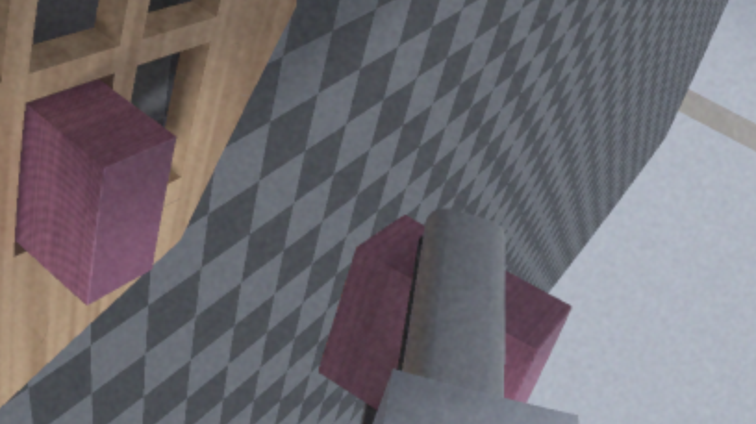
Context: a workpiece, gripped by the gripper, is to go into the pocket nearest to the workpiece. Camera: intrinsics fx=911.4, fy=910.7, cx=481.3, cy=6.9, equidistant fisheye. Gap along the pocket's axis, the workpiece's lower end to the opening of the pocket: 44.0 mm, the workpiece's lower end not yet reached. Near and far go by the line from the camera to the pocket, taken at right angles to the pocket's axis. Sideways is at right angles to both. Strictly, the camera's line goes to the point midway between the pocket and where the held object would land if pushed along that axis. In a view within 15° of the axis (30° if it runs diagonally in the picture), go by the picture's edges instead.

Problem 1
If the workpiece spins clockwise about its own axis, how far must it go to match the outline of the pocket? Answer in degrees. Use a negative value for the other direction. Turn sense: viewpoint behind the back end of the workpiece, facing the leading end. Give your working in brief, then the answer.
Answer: Across its leading end, its midline runs from [341, 352] to [380, 229]
Matched to the pocket, that would run from [343, 350] to [378, 230]
So it's rolled about 3° clockwise
So: -3
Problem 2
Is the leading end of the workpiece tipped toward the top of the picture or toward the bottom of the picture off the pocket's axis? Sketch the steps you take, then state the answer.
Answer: Leading end at [359, 294]
30 mm back along its center line: [519, 387]
If it were straight, that would be at [517, 392]
The difference has a component of 6.4 px toward the top of the picture
At about 6.37 px/mm, that's 6.4 / 6.37 = 1.0 mm
Its back end leans asin(1.0 / 30) = 2° that way, so its leading end points toward the bottom of the picture
So: Down
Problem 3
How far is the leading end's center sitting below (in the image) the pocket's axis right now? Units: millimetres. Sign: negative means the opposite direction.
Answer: 4.0
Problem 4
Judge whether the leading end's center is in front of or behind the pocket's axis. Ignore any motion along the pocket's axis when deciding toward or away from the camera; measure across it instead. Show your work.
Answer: Leading end at [359, 294], pocket at [160, 126]
Gap along the axis ≈ 44.0 mm
Pushed straight in, it lands at [166, 158]
Its miss has a component of 23.3 px away from the viewer
Scale that way ≈ 2.93 px/mm
Offset = 23.3 / 2.93 = 8.0 mm
So: Behind
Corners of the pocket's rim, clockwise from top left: [137, 65], [211, 41], [181, 177], [113, 210]
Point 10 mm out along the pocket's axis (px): [201, 155]
